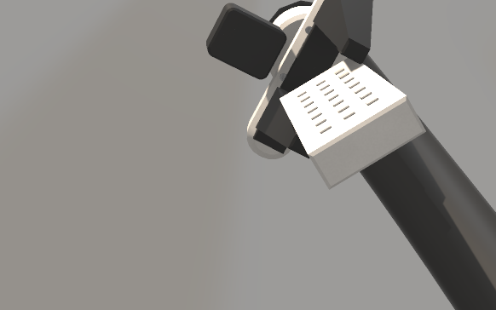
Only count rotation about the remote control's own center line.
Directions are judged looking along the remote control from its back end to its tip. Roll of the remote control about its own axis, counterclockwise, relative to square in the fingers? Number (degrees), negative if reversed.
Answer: 31.8
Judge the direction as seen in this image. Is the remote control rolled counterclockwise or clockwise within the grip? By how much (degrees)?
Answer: 31.8 degrees clockwise
